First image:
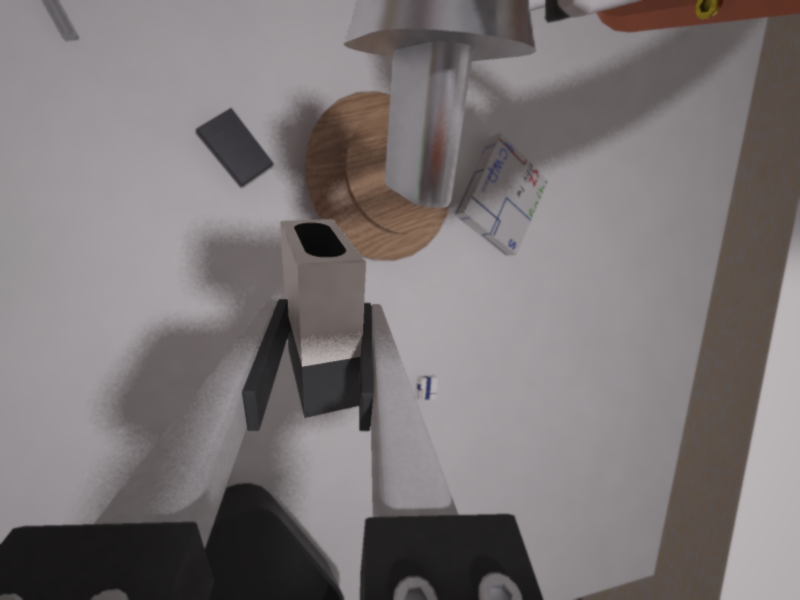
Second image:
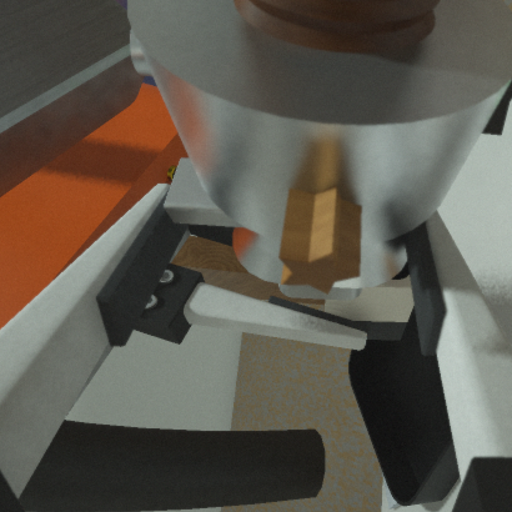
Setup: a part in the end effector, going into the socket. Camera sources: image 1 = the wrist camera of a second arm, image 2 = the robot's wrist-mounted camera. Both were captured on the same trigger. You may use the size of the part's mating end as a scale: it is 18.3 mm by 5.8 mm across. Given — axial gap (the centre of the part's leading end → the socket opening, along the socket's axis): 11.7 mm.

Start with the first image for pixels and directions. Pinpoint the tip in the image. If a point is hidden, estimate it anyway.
(414, 193)

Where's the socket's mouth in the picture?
(318, 238)

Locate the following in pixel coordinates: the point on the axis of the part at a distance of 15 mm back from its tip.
(425, 89)

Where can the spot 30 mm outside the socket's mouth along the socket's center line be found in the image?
(315, 55)

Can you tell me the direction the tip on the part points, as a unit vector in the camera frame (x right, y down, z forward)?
[-0.09, 0.88, 0.47]

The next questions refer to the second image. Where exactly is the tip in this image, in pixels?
(320, 287)

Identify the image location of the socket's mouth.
(373, 266)

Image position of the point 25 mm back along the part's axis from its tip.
(324, 221)

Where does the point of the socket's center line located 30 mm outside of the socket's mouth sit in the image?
(389, 192)

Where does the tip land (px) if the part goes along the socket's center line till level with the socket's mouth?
(319, 311)

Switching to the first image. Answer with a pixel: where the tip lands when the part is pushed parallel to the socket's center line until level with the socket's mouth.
(407, 259)

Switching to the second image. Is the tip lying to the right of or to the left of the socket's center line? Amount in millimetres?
11.9 mm left

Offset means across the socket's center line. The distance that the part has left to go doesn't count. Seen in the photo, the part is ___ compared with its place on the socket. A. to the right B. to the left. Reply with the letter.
B

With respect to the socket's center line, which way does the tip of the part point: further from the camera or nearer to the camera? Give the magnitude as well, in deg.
0.0°

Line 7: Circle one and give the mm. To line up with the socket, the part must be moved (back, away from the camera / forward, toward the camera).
Back, away from the camera, 14.5 mm

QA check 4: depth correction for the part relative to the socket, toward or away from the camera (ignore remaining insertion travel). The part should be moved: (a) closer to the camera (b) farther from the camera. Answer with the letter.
b

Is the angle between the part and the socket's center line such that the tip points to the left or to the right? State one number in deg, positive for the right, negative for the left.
-0.5
